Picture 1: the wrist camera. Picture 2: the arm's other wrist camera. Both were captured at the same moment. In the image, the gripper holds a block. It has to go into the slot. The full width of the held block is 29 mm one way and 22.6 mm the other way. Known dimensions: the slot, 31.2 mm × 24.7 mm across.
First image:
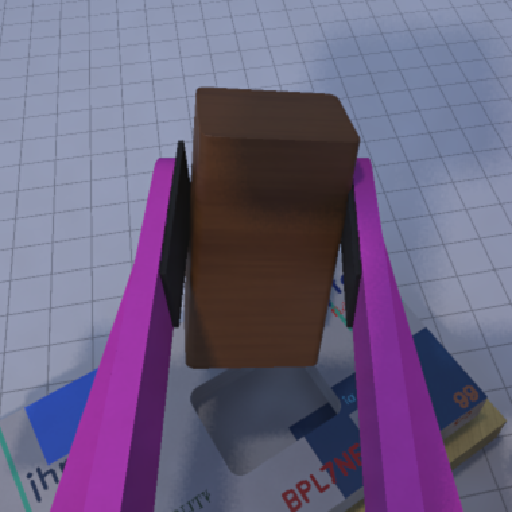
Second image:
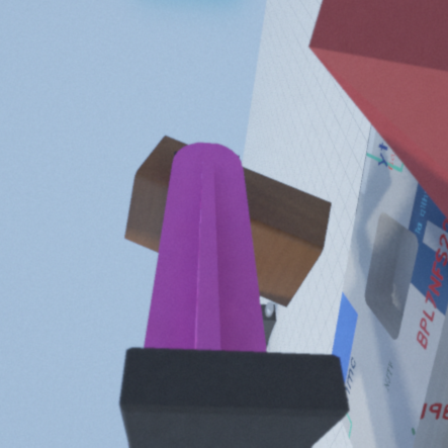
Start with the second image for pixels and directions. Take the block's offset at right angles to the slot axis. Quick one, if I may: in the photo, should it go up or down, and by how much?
Down, 4.0 mm
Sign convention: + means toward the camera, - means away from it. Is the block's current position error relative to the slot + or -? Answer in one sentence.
The error is -.
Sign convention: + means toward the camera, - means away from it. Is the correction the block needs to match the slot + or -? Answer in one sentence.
The correction is +.
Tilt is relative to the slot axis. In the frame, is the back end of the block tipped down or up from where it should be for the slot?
up
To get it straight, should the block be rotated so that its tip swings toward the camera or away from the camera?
Away from the camera
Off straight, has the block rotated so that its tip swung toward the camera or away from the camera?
Toward the camera
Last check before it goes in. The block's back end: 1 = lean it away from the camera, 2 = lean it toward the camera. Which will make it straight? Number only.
2
